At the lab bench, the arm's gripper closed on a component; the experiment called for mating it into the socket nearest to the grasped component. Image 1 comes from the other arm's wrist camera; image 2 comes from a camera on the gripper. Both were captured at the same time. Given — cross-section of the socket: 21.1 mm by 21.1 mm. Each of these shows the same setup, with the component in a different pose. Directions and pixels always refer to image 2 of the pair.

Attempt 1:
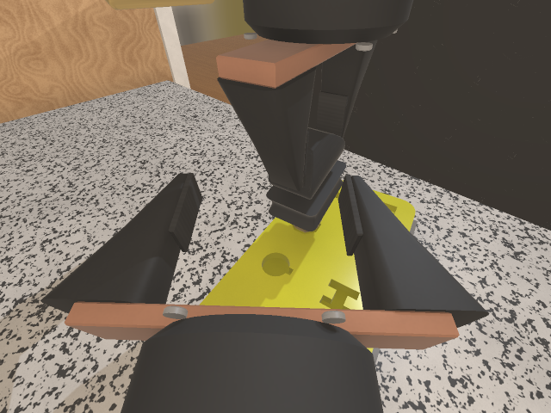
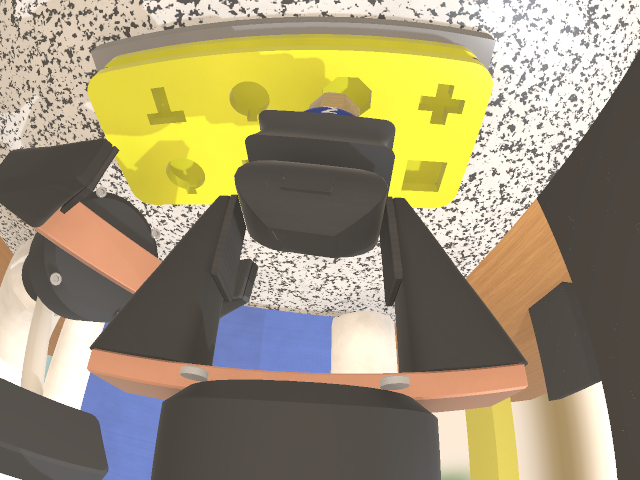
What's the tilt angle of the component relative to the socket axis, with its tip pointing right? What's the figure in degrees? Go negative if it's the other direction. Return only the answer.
8
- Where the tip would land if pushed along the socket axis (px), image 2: x=336, y=102

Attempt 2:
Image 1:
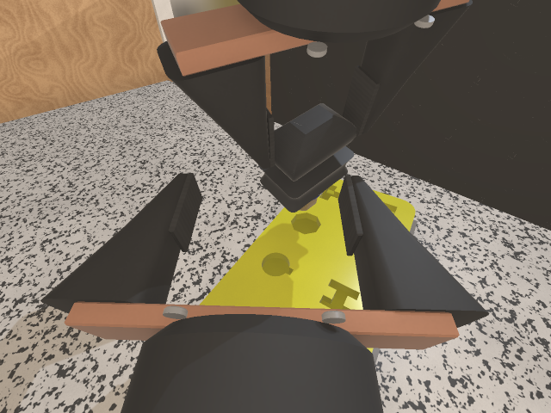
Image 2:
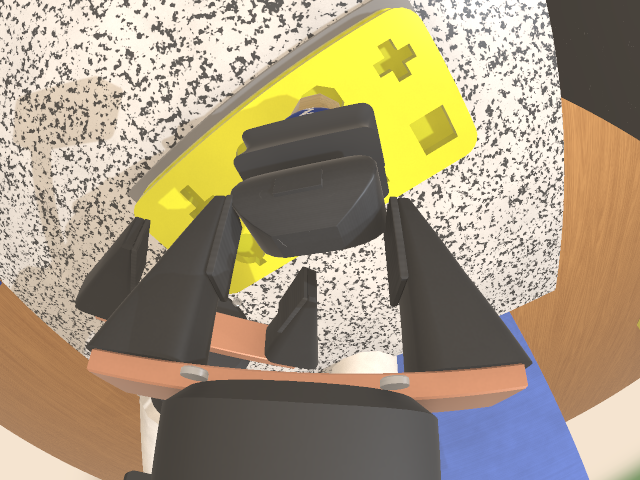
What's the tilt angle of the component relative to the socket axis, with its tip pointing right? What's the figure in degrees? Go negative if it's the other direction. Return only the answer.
6
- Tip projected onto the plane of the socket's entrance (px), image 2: x=314, y=99

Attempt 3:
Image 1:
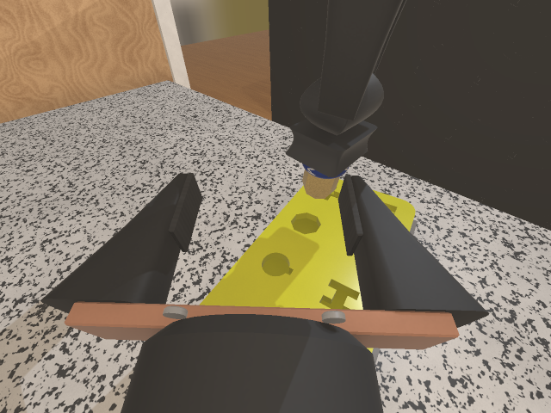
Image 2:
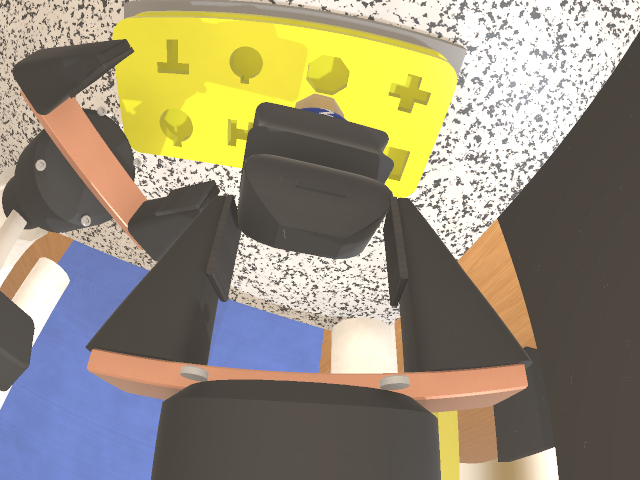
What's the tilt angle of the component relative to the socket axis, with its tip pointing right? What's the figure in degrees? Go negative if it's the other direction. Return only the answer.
-7
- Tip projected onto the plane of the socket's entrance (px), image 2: x=325, y=85
